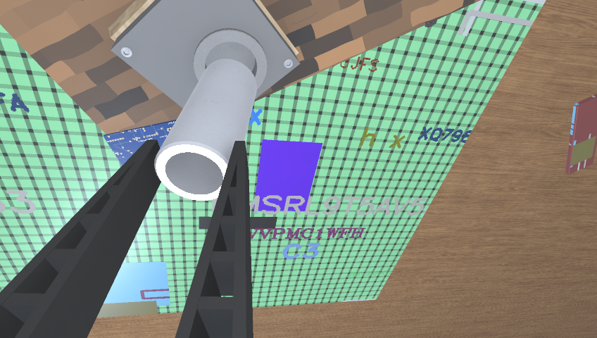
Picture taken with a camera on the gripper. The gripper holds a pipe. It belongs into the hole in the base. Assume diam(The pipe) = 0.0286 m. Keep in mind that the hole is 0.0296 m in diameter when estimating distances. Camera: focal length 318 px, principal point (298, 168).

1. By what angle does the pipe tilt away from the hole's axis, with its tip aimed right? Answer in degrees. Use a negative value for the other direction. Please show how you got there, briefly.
Tip at (229, 85)
50 mm back along its center line: (208, 140)
If it were straight, that would be at (238, 141)
The difference has a component of 29.6 px left
At about 2.47 px/mm, that's 29.6 / 2.47 = 12.0 mm
Its tail end leans asin(12.0 / 50) = 14° that way, so its tip points right
=> 14
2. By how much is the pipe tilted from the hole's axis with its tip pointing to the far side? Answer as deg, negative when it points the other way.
2
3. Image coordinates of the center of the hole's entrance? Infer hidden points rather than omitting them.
(231, 67)
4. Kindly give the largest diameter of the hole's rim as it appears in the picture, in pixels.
52 px
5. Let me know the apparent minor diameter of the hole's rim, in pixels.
48 px
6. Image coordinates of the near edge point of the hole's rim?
(227, 41)
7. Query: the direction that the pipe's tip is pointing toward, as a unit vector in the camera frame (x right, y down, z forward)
[0.02, -0.65, 0.76]
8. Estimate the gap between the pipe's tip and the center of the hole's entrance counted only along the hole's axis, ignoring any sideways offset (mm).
21.1 mm
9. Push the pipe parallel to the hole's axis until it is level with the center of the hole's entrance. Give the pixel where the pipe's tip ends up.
(227, 67)
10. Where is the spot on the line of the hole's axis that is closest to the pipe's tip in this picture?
(234, 84)
